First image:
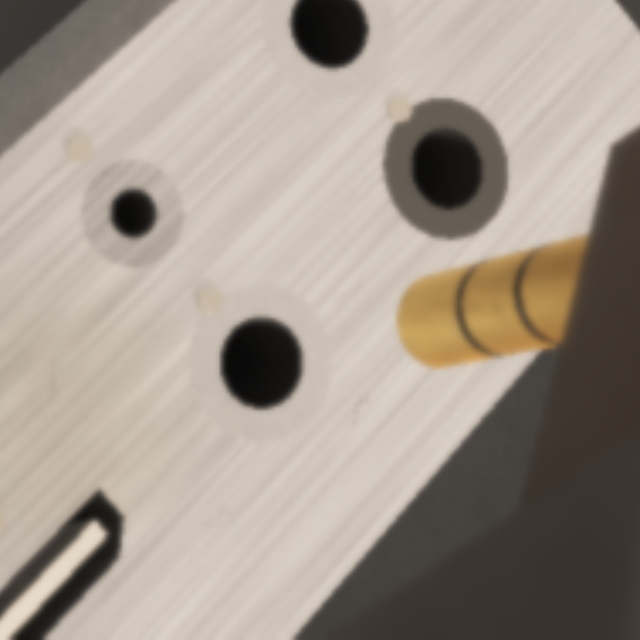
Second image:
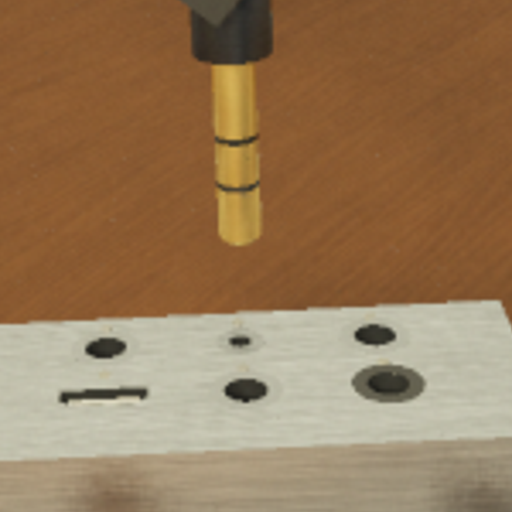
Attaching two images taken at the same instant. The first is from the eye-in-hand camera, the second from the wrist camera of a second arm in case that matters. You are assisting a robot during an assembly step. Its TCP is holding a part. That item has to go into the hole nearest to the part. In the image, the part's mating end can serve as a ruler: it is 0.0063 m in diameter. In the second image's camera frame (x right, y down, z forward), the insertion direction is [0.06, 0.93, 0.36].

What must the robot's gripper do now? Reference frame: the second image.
It's lined up and straight, so slide it straight in.

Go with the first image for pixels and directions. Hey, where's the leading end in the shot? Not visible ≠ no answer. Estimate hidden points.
(431, 322)

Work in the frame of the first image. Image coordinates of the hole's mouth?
(261, 362)

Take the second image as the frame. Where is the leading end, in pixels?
(240, 238)

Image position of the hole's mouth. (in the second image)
(245, 390)

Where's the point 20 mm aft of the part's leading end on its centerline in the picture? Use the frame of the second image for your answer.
(235, 115)

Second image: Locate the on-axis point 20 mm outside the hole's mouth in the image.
(241, 277)

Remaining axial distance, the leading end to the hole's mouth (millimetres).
26.5 mm

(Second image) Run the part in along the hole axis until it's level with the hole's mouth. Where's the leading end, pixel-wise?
(246, 390)

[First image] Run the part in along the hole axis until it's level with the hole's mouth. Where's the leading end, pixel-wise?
(261, 361)
